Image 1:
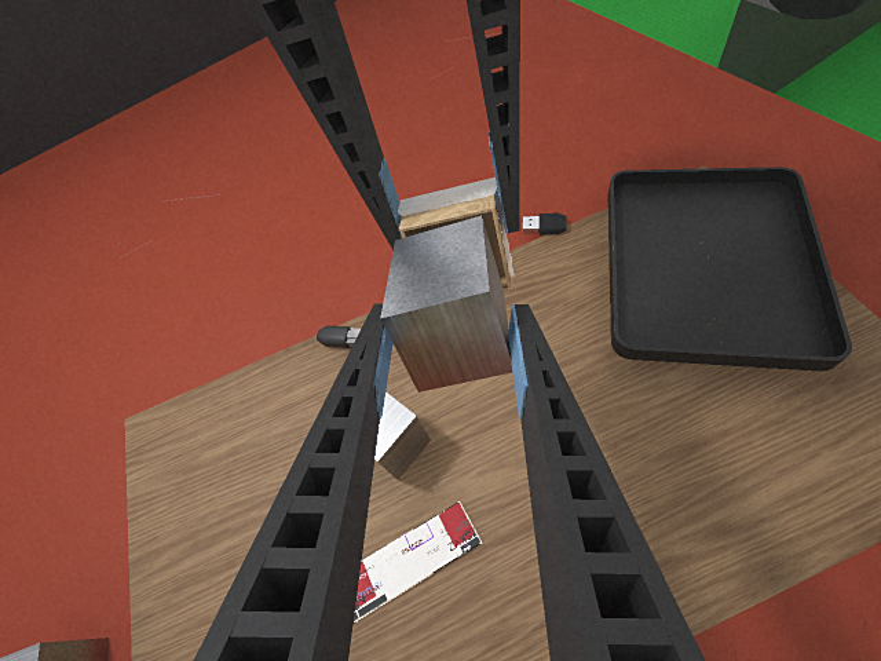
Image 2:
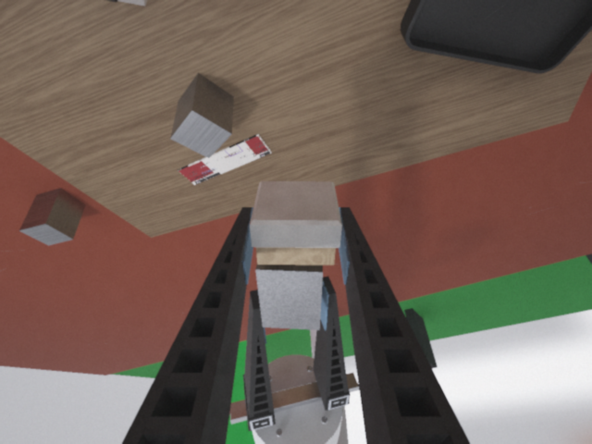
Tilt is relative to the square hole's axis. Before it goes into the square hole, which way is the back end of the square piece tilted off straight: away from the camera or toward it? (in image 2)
The back end is tilted 2° away from the camera.

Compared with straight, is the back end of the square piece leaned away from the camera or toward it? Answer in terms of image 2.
Away from the camera

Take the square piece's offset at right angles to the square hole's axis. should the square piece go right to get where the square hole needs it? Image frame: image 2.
yes

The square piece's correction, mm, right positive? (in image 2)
2.2 mm
